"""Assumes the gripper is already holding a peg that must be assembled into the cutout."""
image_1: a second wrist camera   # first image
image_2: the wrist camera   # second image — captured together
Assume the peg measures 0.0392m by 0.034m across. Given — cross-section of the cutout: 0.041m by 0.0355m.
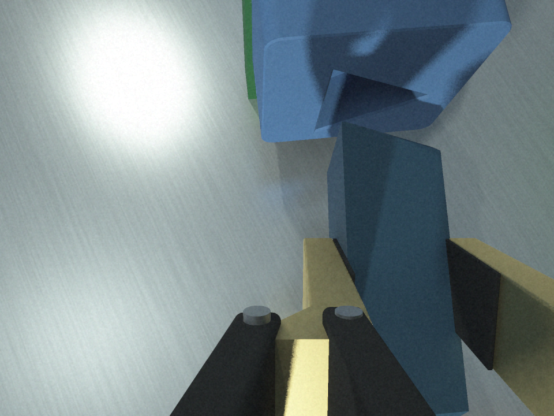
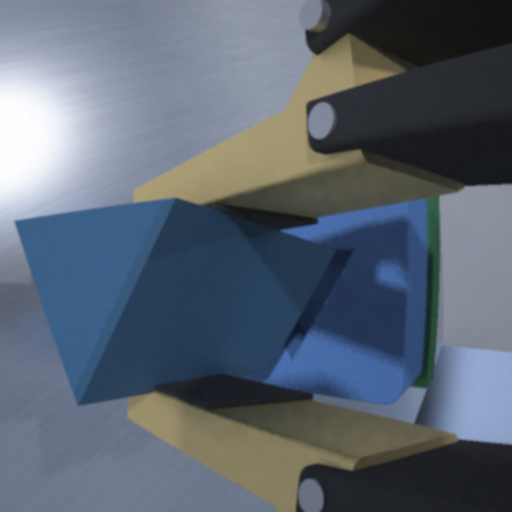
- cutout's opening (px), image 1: (359, 102)
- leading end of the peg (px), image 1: (368, 147)
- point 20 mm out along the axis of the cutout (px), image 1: (369, 159)
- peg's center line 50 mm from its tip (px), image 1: (378, 307)
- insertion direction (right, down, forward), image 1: [-0.11, -0.96, 0.25]
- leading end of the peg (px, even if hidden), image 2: (273, 291)
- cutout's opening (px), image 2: (292, 286)
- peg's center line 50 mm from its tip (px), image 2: (173, 282)
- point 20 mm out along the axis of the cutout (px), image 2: (263, 291)
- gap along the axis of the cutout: 16 mm
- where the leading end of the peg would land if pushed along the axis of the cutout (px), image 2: (296, 287)
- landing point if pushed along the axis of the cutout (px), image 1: (360, 100)
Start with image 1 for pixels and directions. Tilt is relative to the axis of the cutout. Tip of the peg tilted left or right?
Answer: Right
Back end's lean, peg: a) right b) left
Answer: b
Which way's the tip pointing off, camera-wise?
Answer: Away from the camera.
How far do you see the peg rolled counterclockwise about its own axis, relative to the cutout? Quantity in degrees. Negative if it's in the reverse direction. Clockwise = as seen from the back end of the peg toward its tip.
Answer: 2.4
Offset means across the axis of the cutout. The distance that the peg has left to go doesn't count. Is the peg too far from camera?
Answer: No
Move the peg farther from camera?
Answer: Yes
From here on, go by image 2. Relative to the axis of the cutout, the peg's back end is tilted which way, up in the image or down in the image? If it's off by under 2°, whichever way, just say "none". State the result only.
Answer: up
